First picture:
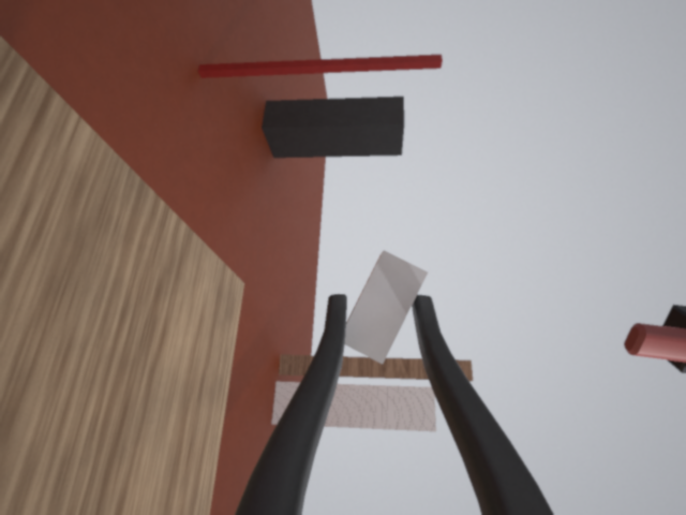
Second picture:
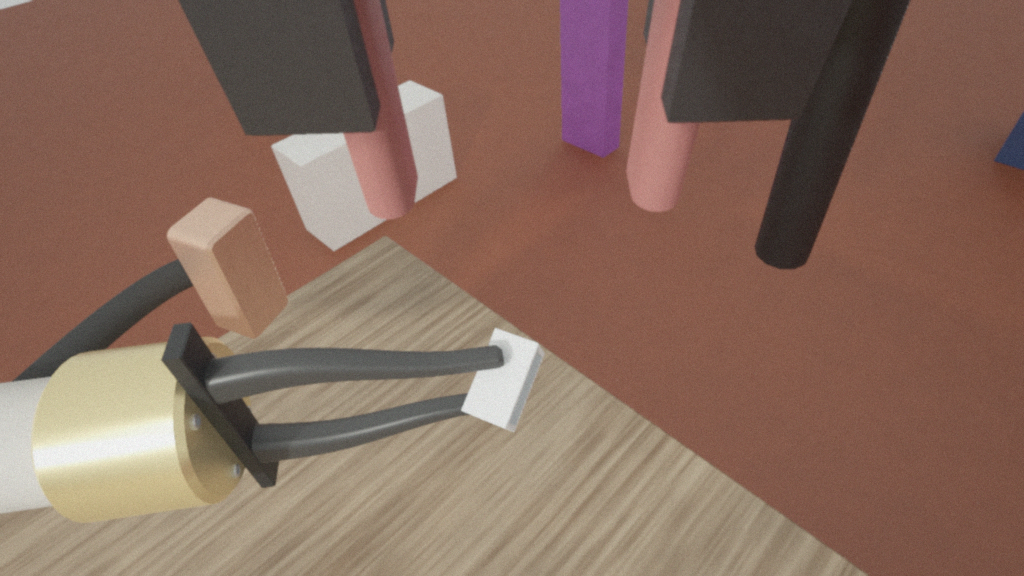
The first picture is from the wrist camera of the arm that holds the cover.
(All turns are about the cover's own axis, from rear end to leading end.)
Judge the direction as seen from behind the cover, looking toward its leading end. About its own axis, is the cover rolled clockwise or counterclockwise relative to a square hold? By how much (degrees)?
26.2° clockwise
